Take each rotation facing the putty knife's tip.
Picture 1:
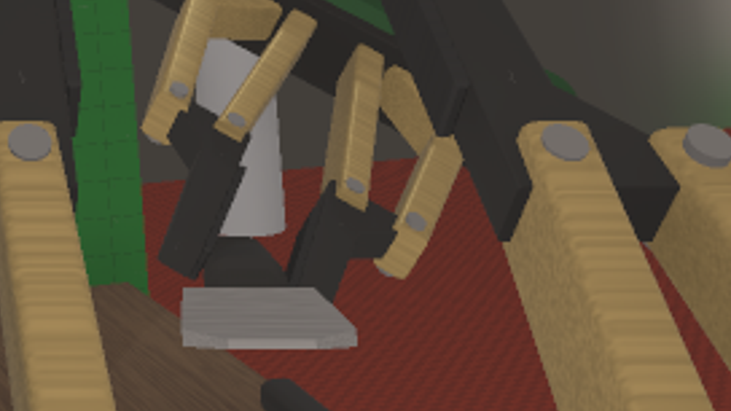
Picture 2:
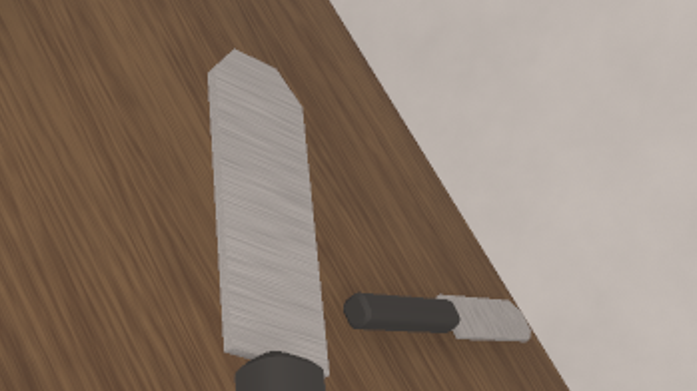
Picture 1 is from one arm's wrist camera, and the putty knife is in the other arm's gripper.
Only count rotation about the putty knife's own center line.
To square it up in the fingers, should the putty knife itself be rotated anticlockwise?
no
